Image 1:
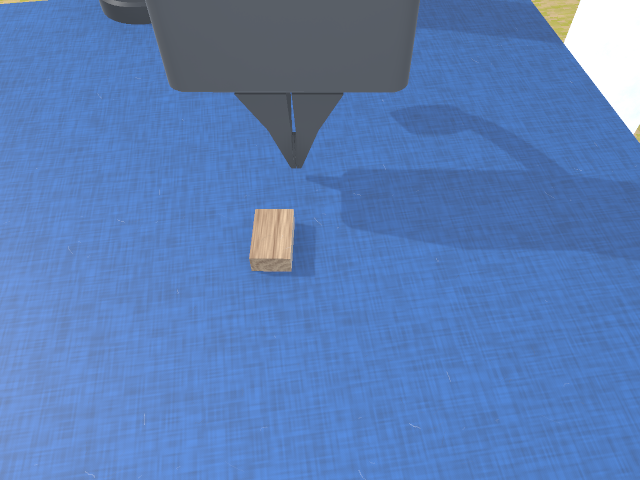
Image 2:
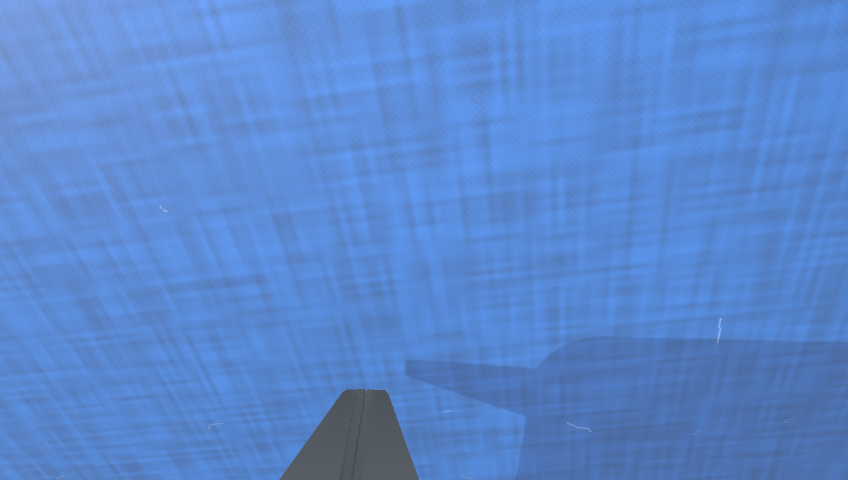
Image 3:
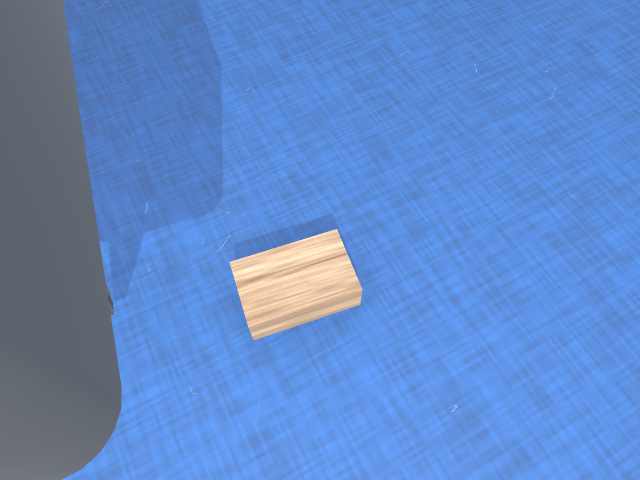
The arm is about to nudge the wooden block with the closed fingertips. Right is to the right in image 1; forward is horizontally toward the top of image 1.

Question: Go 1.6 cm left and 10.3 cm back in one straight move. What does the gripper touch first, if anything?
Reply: The wooden block
